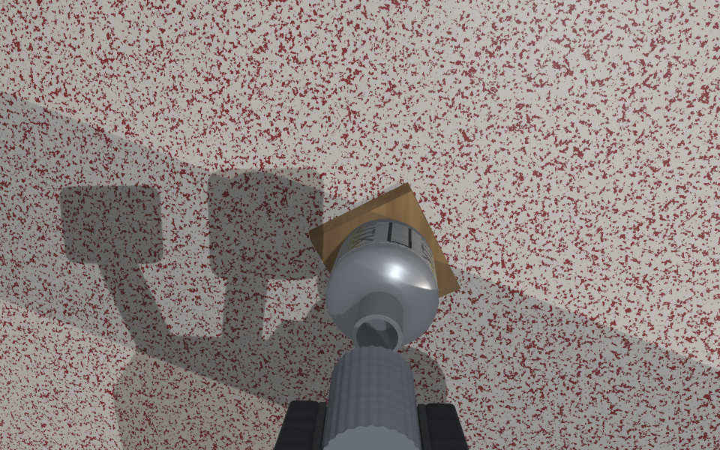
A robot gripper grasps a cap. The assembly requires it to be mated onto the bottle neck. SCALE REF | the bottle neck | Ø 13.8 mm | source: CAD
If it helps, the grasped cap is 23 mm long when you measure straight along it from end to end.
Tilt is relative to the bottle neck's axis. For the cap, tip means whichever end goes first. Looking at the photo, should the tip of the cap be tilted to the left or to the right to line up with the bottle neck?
To the right.
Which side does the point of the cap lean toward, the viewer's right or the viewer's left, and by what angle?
The viewer's left, 4°
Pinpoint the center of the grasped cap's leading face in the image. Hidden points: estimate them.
(372, 380)
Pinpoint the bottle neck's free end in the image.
(377, 337)
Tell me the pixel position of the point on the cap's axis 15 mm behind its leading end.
(371, 431)
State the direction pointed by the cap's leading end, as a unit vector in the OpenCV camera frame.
[0.03, -0.35, 0.94]
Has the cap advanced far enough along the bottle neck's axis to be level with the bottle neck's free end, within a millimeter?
no
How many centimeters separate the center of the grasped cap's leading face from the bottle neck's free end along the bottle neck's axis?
1.78 cm
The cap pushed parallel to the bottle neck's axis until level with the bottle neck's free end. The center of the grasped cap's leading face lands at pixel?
(377, 337)
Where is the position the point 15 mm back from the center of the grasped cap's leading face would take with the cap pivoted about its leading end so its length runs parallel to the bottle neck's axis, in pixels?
(366, 428)
